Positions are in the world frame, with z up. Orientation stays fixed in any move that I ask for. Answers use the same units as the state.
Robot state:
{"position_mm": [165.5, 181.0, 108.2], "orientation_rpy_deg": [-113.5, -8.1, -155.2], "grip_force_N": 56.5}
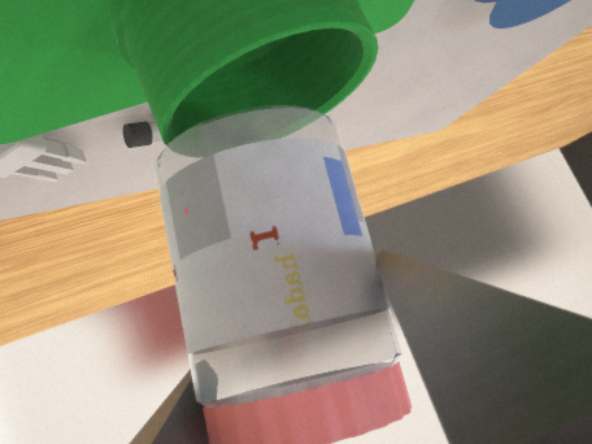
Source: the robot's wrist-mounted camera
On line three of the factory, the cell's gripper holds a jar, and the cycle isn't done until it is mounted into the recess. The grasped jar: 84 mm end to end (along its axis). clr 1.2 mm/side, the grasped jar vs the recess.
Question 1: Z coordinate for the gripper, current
108.2
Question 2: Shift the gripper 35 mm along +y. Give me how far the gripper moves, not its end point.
[0.0, 35.0, 0.0]
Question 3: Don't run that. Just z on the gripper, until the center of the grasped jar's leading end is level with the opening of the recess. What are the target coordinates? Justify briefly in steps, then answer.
Now at [165.5, 181.0, 108.2]
Move by [0.0, 0.0, -7.4]
x: 165.5 + 0.0 = 165.5
y: 181.0 + 0.0 = 181.0
z: 108.2 - 7.4 = 100.8
Answer: [165.5, 181.0, 100.8]
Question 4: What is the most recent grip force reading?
56.5 N
